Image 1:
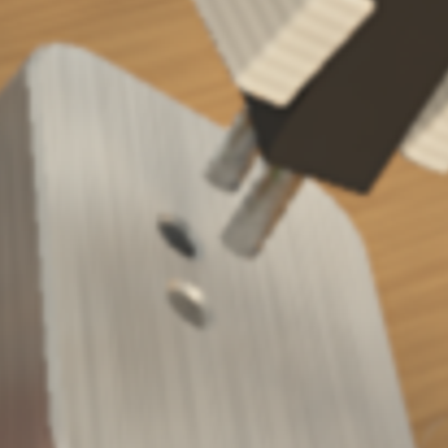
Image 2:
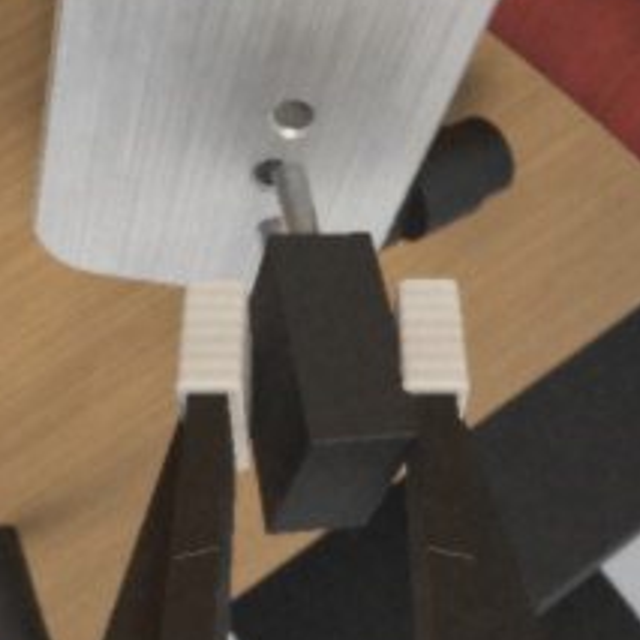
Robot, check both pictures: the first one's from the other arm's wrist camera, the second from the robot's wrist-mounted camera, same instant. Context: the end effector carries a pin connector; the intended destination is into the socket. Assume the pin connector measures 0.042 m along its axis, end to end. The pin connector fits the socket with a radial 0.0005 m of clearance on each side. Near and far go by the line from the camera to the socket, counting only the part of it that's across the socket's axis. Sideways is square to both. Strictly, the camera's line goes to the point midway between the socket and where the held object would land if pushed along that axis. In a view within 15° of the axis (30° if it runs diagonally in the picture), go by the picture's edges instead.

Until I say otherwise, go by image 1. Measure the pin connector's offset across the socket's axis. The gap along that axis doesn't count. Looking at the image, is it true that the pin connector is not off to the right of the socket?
Yes
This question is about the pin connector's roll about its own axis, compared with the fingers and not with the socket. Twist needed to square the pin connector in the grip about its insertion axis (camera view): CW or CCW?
CCW
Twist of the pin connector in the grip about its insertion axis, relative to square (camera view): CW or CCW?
CW
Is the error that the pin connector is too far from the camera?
Yes
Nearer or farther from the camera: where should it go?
nearer
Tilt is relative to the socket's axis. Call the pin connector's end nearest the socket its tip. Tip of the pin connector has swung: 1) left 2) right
2
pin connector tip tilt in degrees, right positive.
10
